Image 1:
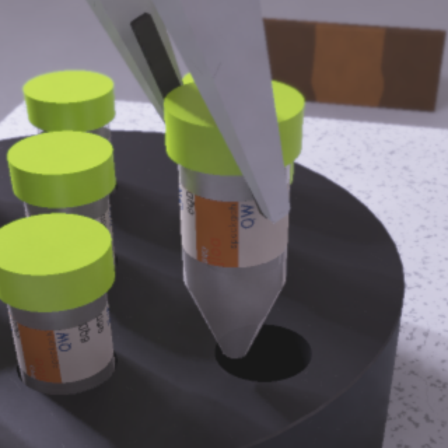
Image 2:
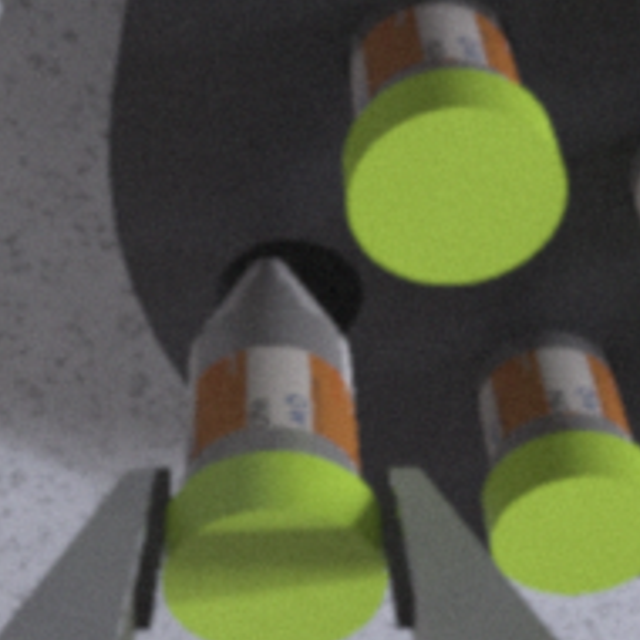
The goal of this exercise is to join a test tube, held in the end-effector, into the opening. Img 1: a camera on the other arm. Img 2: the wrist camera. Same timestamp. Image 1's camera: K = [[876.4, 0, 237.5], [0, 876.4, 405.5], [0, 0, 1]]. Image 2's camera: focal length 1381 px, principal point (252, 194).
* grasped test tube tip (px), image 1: (235, 351)
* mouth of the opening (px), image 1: (263, 351)
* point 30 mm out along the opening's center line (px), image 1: (265, 256)
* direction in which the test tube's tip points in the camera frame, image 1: [0.00, 0.77, 0.64]
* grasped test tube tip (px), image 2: (267, 273)
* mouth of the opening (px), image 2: (289, 297)
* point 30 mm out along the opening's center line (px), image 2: (292, 415)
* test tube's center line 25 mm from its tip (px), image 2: (269, 373)
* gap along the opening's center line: 7 mm
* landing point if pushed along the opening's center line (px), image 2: (267, 248)
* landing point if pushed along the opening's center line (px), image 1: (235, 371)
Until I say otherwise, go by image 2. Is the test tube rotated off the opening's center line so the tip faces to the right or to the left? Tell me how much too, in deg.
0°
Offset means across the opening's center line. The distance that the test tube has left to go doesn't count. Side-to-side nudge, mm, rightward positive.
4 mm
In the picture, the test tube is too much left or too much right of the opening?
Too much left
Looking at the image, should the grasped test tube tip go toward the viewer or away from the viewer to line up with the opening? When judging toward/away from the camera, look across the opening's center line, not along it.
away
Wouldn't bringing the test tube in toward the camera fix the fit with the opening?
No
